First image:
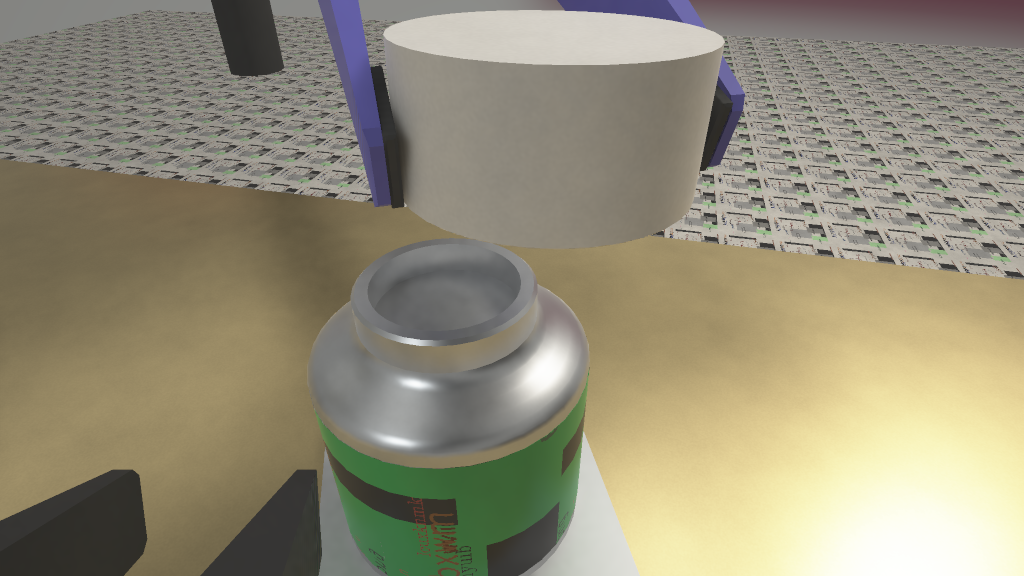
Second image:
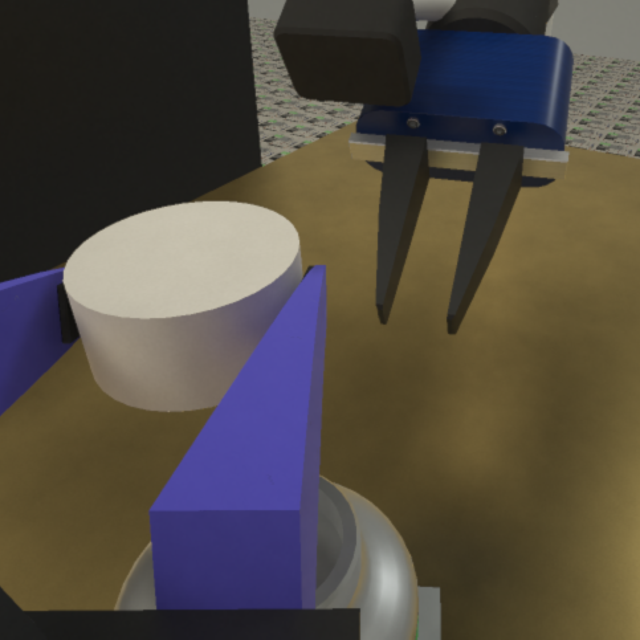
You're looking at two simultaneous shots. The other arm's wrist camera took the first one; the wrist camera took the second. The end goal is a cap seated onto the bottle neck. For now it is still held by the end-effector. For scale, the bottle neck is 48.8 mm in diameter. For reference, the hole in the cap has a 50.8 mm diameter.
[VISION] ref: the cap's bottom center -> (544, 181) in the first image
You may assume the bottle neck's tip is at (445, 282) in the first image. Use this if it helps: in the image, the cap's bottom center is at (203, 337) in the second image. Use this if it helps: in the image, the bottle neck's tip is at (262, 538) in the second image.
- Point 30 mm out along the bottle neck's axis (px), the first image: (435, 176)
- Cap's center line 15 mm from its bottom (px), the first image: (548, 99)
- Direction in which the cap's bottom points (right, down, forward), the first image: [-0.01, 0.84, 0.54]
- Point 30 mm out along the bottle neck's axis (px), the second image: (251, 449)
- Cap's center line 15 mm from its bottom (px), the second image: (193, 289)
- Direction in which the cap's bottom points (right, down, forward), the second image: [0.01, 0.87, 0.49]
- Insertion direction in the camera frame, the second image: [-0.01, 0.89, 0.46]
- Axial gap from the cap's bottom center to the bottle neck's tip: 39.5 mm
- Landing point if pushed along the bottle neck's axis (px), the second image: (220, 449)
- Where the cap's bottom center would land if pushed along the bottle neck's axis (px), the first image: (540, 342)

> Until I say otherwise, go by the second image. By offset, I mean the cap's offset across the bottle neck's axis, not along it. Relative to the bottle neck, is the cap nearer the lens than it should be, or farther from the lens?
Farther

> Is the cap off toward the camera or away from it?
away

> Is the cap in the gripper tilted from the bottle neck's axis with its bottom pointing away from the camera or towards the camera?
Away

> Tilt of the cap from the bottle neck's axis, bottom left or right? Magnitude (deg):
2 deg right

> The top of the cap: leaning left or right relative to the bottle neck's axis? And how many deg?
2 deg left

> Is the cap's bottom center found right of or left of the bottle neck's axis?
Left

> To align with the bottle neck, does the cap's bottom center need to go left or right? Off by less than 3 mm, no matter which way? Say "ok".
Right
